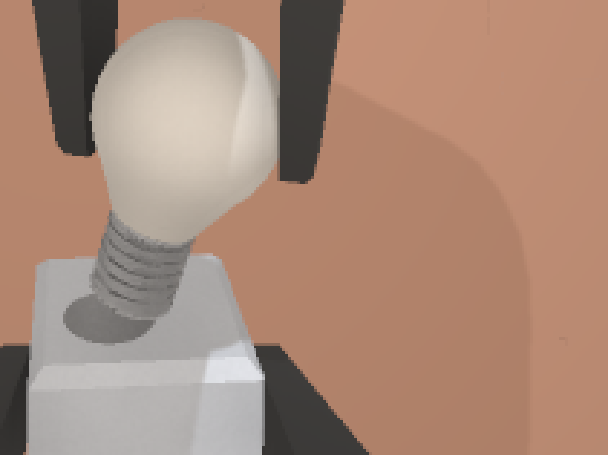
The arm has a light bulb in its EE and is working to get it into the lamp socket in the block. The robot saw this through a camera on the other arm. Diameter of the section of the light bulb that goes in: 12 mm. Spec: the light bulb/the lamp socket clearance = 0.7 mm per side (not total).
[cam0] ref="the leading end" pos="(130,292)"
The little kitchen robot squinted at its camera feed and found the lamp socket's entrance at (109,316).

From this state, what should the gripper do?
Swing the light bulb's tail end 16° left and 5° to the far side, pivoting on its leading end. Move the light bulb 2.9 mm left and 6.9 mm to the far side. Then slide it straight in.

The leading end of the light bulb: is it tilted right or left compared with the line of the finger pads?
left

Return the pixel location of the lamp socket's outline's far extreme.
(110,291)

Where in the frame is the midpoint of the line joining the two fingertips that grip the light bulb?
(188,156)

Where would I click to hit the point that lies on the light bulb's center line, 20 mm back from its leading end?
(172,161)

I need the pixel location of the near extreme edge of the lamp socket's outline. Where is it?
(108,343)

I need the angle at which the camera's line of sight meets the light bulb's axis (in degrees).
57

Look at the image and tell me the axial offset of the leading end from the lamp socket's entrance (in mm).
7.7

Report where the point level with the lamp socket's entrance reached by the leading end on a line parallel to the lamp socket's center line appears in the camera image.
(130,344)
